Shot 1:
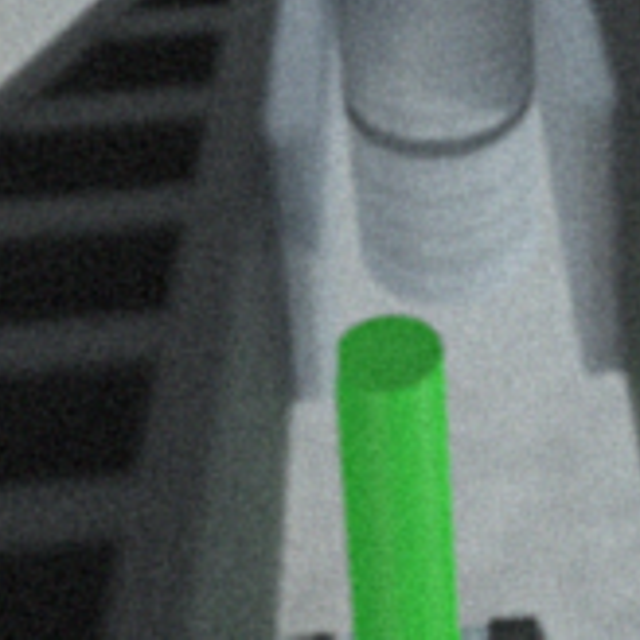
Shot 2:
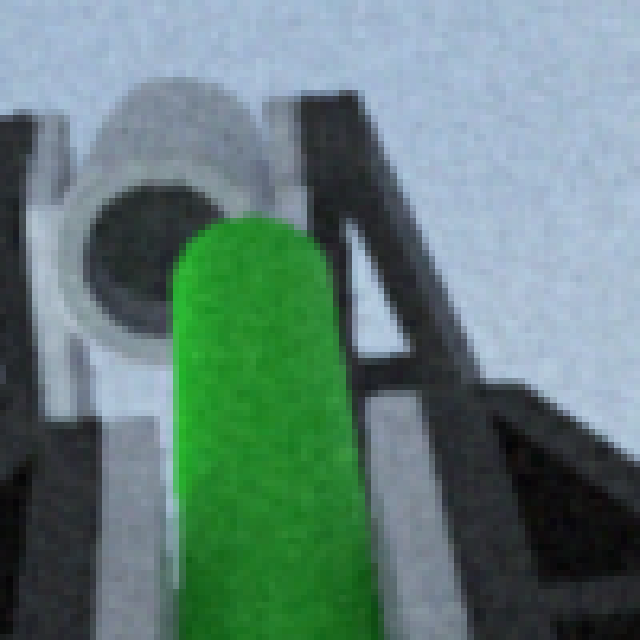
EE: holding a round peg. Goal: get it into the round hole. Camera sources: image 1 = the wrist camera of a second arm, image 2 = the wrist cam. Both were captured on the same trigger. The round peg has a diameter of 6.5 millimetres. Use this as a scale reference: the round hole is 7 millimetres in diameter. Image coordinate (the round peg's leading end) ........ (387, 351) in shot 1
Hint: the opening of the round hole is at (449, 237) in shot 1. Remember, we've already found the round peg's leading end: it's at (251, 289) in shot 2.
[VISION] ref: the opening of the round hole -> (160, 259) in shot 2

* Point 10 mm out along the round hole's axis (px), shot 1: (457, 357)
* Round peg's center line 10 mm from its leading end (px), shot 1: (396, 491)
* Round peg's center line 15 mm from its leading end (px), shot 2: (263, 435)
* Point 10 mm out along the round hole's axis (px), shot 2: (154, 294)
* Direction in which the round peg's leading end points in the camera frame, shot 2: [-0.08, -0.23, 0.97]
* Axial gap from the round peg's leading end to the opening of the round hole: 8.6 mm
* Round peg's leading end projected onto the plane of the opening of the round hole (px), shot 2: (250, 259)
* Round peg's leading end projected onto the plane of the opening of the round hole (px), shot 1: (378, 247)
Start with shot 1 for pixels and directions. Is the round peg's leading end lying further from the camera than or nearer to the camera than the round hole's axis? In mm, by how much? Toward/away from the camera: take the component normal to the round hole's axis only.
0.2 mm nearer
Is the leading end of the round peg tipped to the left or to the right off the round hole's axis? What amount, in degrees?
1° right
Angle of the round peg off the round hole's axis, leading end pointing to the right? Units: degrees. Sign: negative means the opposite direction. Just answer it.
+1
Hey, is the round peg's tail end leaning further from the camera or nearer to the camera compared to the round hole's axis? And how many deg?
12° nearer
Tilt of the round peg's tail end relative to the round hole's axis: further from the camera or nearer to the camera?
Nearer
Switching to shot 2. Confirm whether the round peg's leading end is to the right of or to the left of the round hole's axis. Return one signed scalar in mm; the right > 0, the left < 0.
+4.0
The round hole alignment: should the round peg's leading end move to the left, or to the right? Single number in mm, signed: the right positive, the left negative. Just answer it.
-4.0
